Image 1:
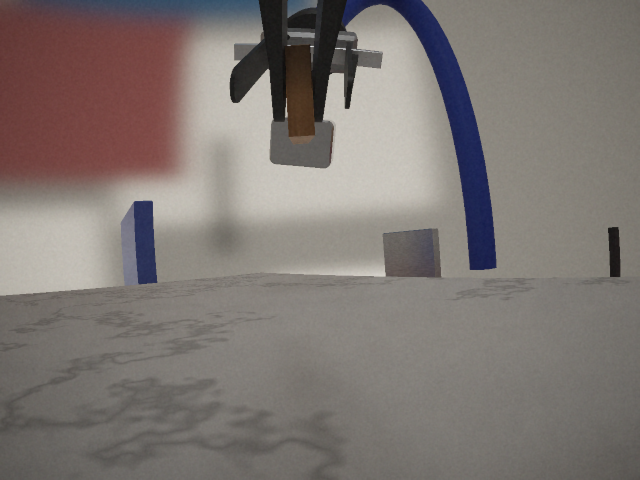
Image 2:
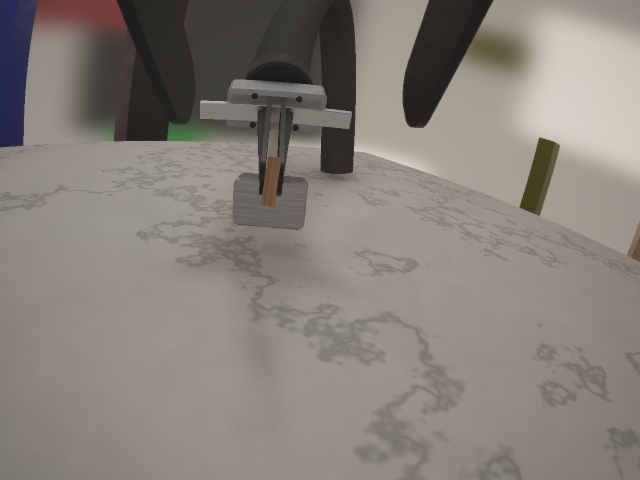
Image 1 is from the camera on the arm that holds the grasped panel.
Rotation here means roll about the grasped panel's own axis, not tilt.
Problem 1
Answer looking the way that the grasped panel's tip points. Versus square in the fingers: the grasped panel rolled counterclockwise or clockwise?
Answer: counterclockwise
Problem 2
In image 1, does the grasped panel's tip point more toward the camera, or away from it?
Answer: away
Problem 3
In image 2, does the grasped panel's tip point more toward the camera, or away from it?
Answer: toward
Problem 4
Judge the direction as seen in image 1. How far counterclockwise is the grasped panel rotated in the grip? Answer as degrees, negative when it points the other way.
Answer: 5
